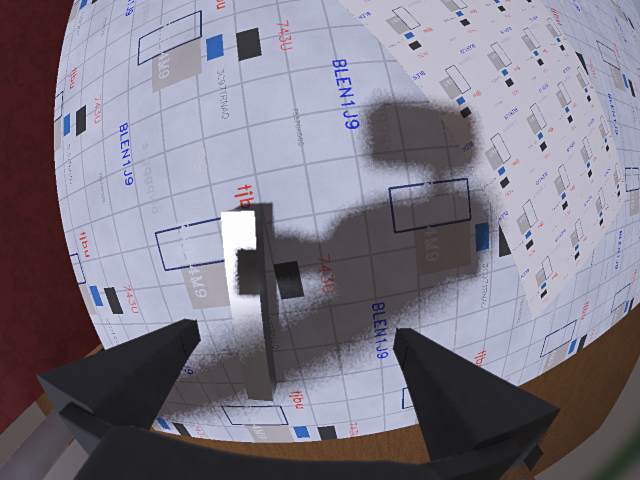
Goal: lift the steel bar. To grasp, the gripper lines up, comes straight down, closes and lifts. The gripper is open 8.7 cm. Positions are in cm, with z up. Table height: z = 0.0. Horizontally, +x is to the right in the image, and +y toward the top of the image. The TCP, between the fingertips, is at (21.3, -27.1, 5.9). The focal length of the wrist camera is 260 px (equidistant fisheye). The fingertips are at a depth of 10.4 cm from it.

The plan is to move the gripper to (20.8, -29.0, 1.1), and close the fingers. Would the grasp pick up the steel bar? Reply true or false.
true

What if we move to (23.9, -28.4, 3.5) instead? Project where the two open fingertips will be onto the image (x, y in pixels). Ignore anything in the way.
(264, 331) and (424, 330)

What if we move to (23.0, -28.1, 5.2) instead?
(239, 342) and (420, 344)
